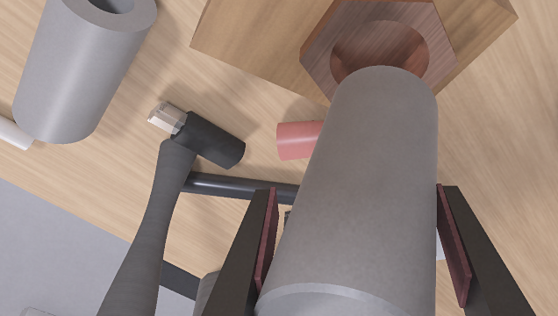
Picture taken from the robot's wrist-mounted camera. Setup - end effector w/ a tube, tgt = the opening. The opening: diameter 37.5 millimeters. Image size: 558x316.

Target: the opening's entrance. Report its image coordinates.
[379, 62]
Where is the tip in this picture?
[383, 111]
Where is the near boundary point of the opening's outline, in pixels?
[373, 21]
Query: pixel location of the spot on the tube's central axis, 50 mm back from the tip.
[361, 229]
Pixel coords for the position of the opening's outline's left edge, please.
[330, 69]
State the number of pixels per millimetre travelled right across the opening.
2.7
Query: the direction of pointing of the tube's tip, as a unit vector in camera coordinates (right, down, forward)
[0.21, -0.56, 0.80]
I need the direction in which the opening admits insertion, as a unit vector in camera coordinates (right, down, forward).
[0.00, -0.70, 0.72]
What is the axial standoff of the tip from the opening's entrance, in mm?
24.9 mm
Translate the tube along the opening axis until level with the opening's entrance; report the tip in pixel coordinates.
[377, 64]
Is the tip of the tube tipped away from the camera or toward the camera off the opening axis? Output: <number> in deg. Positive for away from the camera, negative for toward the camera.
12
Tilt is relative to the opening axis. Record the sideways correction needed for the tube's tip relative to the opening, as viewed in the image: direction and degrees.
Left, 10°
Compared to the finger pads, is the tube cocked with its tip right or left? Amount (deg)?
Right, 12 degrees
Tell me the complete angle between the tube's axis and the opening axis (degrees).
16 degrees
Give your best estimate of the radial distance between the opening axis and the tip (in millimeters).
1.0 mm
